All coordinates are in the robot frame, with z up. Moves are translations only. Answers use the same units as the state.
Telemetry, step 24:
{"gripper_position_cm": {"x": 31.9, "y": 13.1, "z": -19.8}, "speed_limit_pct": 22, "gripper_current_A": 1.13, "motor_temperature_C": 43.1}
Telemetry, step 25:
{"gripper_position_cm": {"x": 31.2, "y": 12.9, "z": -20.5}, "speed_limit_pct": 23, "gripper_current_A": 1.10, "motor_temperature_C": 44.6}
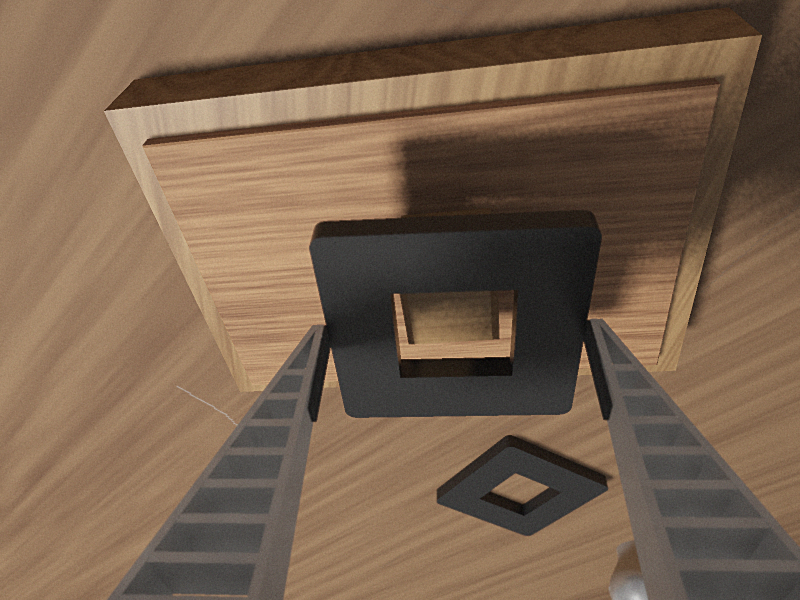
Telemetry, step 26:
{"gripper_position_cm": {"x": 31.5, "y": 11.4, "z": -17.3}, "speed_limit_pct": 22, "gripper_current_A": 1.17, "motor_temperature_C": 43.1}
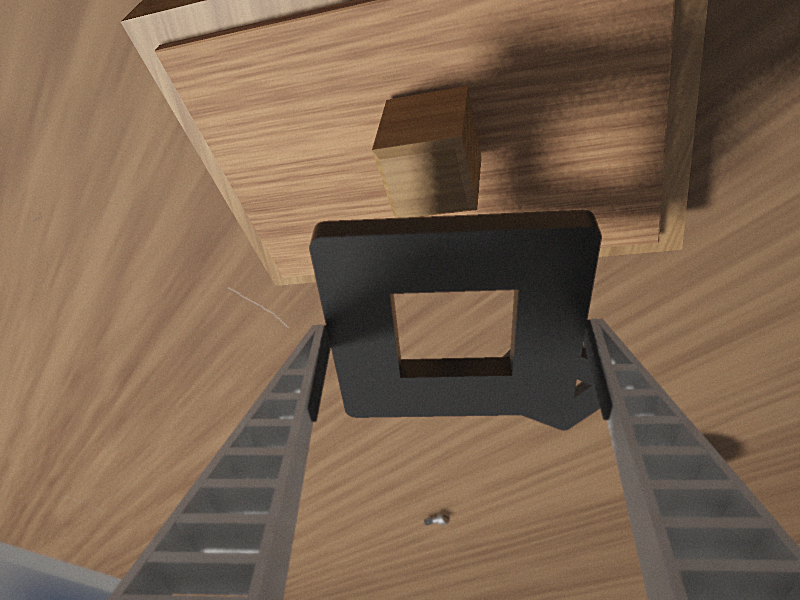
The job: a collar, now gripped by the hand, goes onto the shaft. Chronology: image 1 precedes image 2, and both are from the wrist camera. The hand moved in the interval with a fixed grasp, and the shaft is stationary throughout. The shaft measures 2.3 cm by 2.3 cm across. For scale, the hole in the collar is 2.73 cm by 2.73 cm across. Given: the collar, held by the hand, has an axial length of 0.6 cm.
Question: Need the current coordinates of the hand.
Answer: {"x": 31.5, "y": 11.4, "z": -17.3}
